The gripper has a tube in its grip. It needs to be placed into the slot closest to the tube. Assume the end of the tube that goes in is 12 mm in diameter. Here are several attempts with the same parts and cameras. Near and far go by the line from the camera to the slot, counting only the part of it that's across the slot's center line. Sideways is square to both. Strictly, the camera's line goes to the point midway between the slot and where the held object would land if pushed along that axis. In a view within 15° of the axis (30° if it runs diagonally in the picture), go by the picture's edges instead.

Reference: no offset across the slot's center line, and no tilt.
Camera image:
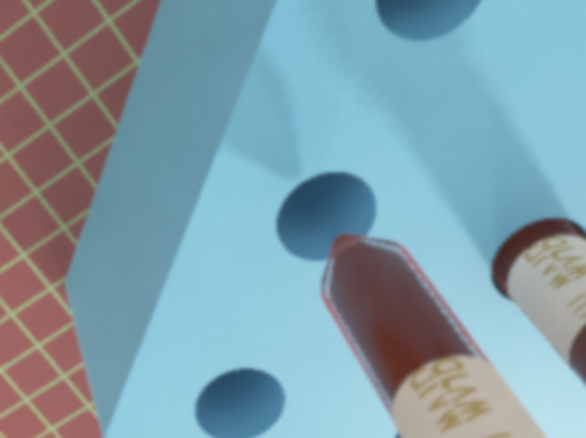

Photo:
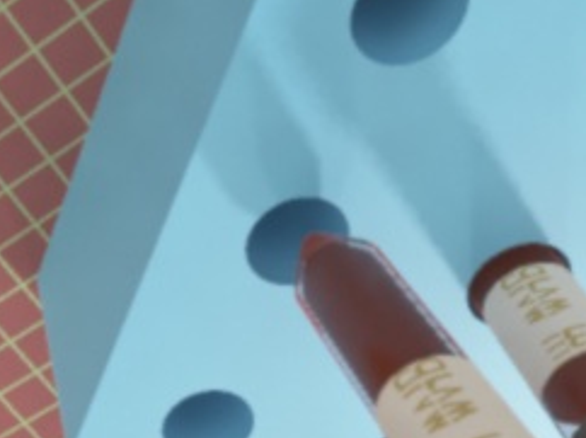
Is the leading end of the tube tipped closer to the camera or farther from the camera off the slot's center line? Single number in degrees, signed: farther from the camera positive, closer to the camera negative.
+1

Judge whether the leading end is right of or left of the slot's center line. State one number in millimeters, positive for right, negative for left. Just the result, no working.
+1.8
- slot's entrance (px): (297, 242)

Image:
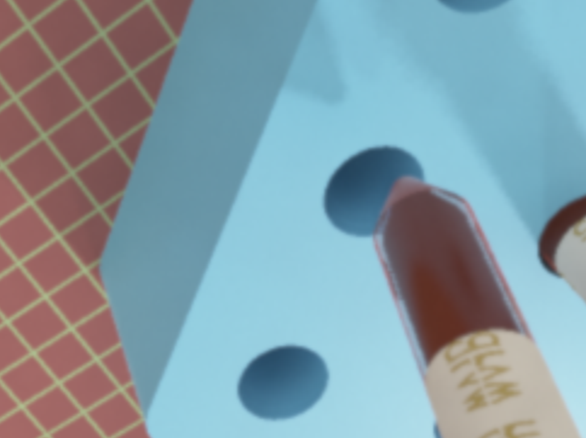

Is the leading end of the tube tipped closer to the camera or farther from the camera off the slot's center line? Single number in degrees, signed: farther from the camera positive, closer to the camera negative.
-2

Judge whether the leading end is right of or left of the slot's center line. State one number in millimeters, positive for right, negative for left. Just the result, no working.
+3.5
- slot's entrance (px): (373, 192)

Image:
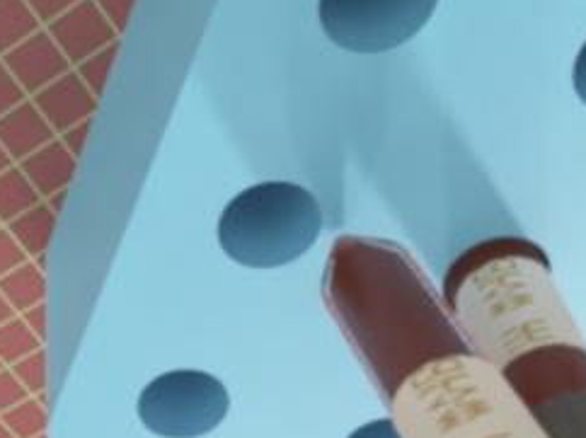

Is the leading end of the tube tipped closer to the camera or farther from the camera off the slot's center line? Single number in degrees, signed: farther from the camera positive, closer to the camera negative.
+2

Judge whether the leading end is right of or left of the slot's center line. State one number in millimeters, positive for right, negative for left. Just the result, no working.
+8.4
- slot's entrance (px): (269, 225)

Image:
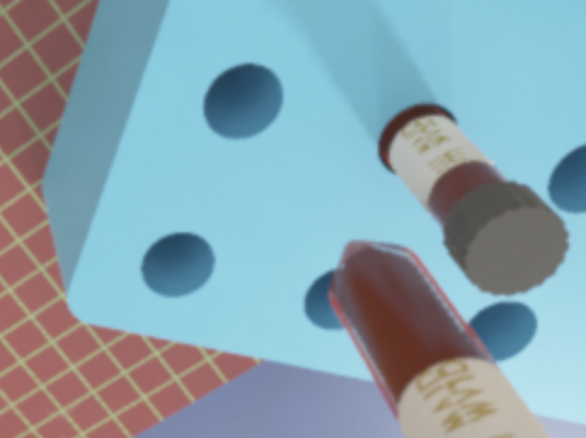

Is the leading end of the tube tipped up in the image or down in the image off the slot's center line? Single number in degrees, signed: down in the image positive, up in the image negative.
0

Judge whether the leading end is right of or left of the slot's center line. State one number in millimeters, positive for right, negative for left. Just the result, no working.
+1.5
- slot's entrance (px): (243, 102)
